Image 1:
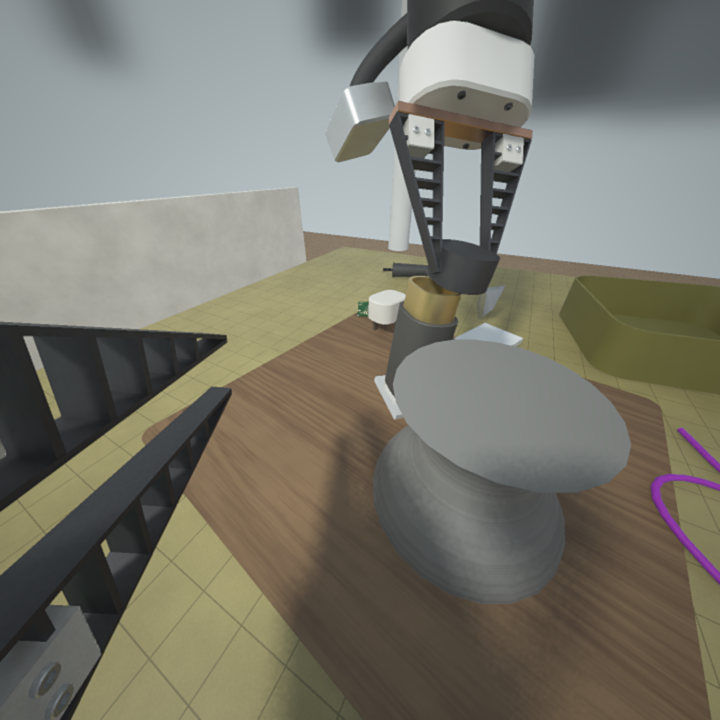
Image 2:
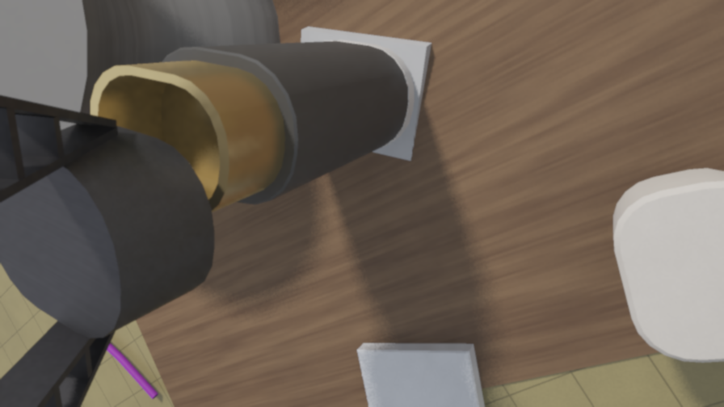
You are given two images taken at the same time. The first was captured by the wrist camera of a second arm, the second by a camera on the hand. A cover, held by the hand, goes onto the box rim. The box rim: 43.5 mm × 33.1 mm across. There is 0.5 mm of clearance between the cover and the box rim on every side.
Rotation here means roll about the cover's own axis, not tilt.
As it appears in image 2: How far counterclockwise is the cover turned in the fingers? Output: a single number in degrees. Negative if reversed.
0

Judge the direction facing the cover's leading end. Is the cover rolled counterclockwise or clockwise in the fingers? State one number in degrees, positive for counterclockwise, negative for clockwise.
0

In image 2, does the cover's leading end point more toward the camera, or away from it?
Away
